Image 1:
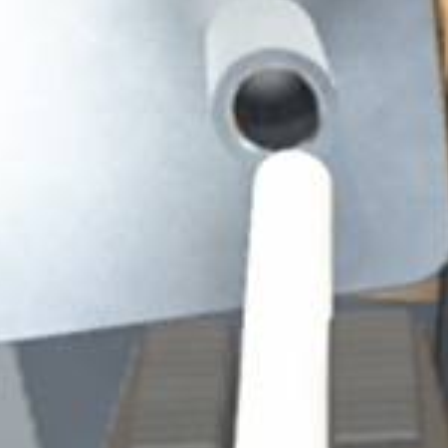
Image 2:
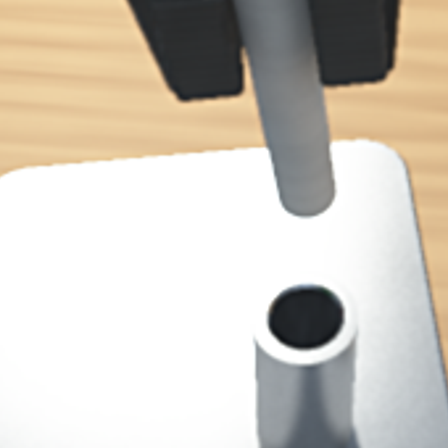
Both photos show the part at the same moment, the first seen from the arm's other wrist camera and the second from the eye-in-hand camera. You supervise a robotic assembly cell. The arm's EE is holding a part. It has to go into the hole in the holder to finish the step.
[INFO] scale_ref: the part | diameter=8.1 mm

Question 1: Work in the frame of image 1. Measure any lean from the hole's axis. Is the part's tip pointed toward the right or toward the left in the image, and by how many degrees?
Toward the right, 6.6°

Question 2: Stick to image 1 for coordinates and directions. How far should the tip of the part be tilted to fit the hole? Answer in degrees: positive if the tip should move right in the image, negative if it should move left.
-6.6°

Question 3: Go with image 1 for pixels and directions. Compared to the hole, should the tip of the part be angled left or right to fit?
Left.

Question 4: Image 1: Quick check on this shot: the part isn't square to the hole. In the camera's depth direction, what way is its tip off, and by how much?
Toward the camera, 8.7°

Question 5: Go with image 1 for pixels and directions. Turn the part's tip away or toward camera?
away

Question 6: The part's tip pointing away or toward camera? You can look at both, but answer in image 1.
toward
